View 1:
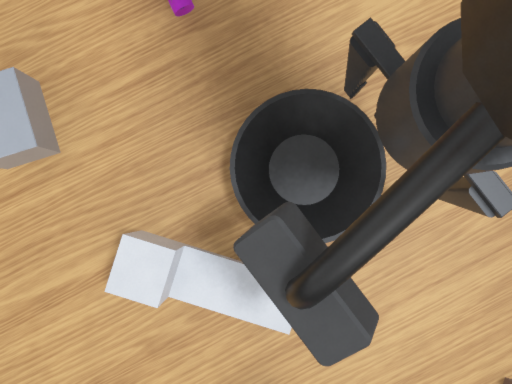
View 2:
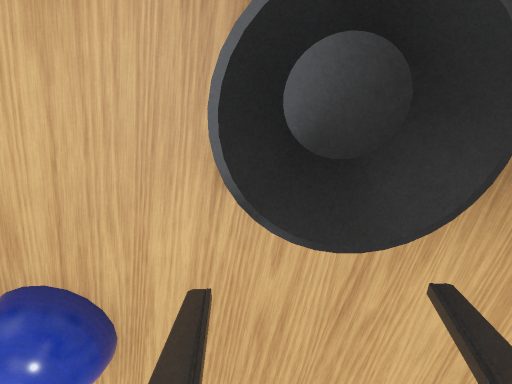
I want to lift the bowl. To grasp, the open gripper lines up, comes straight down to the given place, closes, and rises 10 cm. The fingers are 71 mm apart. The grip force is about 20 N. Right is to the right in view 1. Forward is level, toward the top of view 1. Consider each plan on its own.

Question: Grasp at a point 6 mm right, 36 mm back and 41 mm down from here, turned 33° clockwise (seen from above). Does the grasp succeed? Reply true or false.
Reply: false

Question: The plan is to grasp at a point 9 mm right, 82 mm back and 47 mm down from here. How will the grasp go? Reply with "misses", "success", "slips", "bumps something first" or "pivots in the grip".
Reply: bumps something first

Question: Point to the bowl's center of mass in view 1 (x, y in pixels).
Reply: (305, 168)

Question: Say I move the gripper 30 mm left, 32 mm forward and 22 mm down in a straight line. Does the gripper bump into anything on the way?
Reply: No.

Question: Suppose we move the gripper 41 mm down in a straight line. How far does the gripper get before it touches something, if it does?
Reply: About 31 mm

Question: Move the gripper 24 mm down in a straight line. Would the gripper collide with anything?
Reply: No
